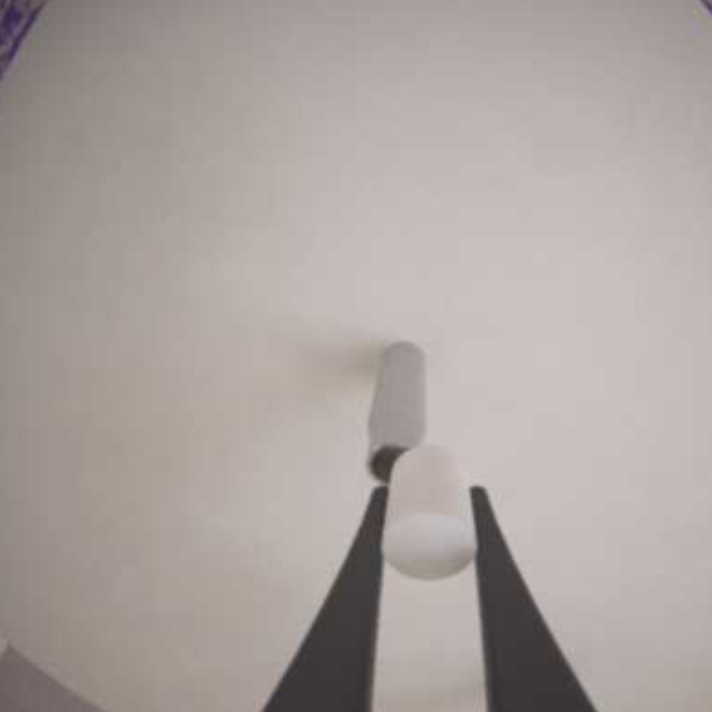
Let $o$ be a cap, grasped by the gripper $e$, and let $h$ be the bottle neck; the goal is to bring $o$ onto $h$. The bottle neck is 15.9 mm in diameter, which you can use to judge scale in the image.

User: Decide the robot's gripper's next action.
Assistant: Tilt the cap's back end 4° away from the camera, pivoting on its leading end. Shift the cap 10 mm left and 2 mm toward the camera. Then guide it straight on.

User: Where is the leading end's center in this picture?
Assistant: (429, 477)

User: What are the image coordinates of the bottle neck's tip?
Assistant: (392, 466)

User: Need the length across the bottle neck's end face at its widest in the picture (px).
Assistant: 56 px

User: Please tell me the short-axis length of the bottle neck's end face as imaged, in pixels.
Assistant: 45 px

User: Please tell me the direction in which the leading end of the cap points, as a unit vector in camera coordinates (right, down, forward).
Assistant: [0.00, -0.39, 0.92]

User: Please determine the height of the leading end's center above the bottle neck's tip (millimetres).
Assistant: 2 mm

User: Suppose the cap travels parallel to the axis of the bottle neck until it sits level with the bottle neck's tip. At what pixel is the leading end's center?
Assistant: (429, 472)

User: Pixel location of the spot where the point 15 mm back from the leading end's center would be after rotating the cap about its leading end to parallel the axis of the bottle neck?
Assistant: (430, 513)
